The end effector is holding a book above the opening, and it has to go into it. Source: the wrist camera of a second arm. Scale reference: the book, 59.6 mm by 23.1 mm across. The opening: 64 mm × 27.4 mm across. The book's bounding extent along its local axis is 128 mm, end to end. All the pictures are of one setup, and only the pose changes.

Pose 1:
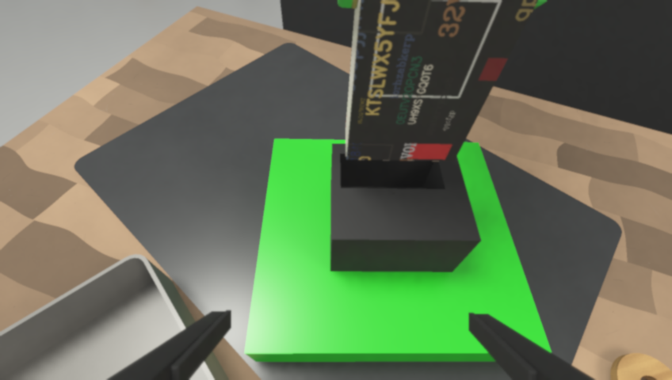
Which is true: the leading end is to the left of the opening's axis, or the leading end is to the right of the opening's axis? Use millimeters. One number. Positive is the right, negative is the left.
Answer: 0.0
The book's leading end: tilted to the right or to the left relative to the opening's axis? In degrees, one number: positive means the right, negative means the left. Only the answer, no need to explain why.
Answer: 0
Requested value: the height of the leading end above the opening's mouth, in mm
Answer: 22.8 mm

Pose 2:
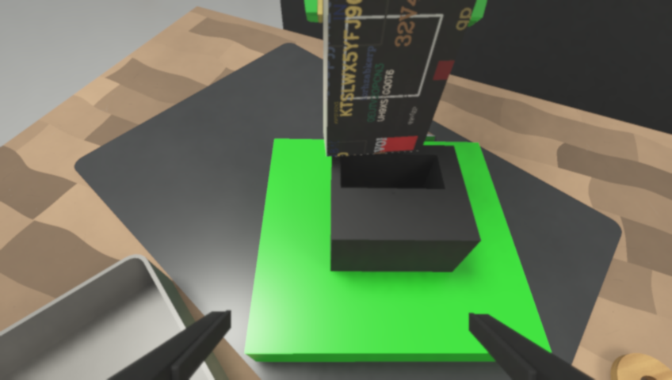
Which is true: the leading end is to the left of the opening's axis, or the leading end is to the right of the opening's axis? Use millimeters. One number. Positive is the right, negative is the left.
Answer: -16.3
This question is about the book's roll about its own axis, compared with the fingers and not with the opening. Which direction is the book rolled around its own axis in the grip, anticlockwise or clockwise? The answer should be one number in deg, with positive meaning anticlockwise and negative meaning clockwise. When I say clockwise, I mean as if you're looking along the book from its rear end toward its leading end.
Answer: +6
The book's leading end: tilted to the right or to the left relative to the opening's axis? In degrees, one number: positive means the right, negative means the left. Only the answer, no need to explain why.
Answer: 0
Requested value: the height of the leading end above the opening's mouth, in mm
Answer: 7.4 mm

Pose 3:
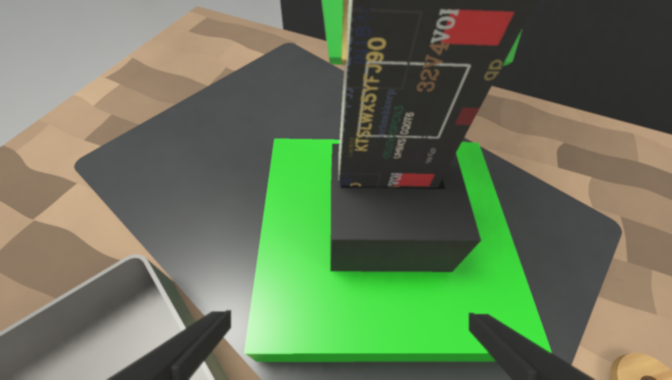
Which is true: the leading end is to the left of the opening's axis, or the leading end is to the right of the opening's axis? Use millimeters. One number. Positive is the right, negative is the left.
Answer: -2.4
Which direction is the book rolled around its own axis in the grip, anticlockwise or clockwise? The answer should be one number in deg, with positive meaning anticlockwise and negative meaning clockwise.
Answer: -1
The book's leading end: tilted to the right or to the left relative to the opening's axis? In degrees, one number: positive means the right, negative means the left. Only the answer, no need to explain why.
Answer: 0
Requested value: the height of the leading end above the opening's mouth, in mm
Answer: 1.3 mm

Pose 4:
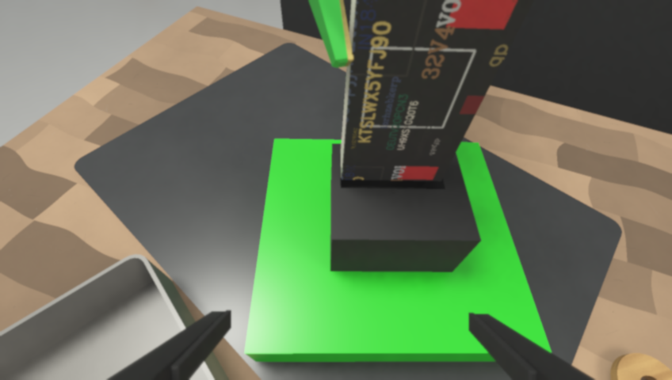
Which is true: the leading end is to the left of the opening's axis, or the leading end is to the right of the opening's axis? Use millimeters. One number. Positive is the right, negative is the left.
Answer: -1.7
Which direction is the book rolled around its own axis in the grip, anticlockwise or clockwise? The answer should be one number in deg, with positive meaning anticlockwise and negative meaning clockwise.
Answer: -14
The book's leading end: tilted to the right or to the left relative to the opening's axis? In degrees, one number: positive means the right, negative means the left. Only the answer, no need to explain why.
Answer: 0
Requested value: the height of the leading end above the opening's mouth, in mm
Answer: 5.0 mm

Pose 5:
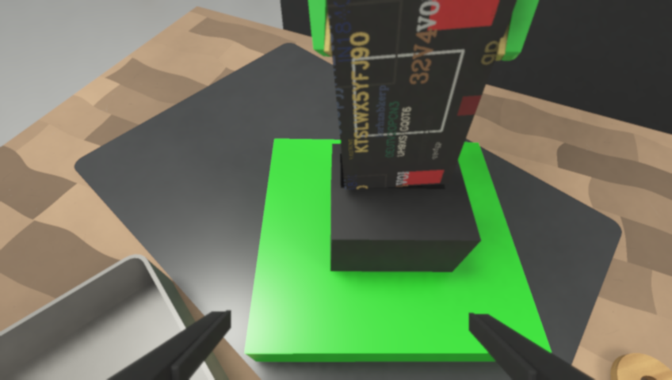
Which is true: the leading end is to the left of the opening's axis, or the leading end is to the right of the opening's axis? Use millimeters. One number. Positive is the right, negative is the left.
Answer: +2.1
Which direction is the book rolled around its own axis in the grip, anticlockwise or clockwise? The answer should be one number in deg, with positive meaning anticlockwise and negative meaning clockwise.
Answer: +18
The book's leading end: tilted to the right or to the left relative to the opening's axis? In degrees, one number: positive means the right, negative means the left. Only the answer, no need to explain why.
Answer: +6
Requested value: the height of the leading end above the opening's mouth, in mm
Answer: 7.8 mm
